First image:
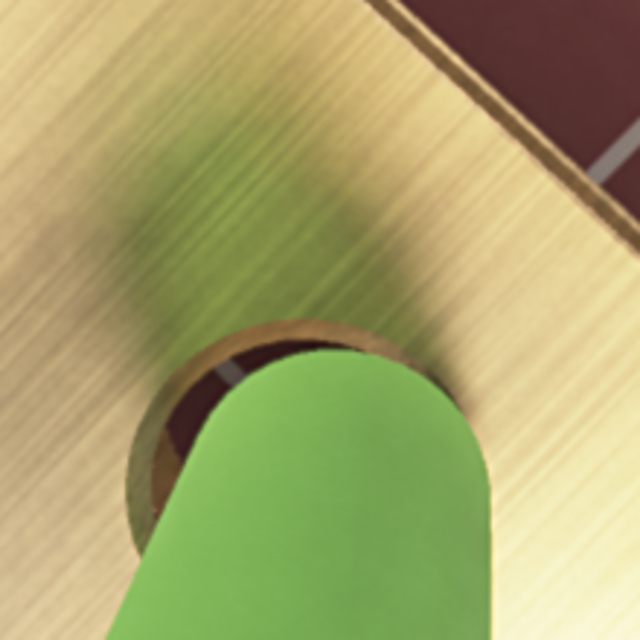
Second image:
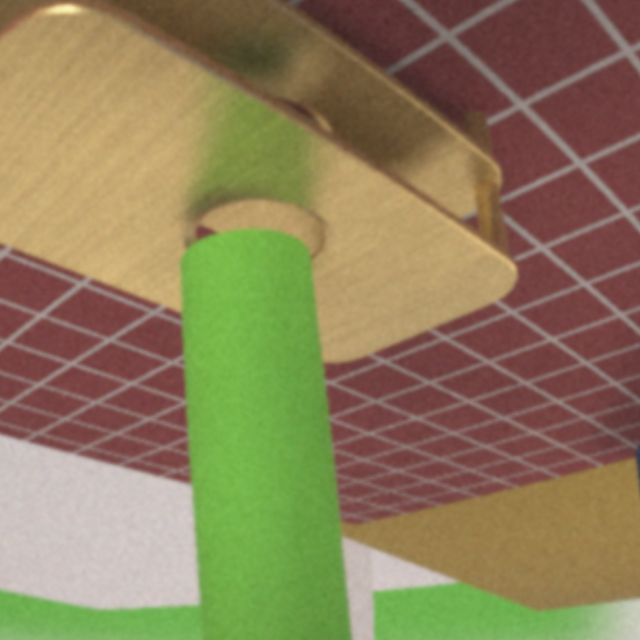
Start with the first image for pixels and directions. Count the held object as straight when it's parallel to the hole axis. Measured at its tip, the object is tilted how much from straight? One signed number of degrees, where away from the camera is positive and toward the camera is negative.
+5°
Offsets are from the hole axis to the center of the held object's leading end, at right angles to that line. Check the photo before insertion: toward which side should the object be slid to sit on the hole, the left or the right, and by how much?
The left, 2.4 mm
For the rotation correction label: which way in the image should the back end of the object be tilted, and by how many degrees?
Right, 5°
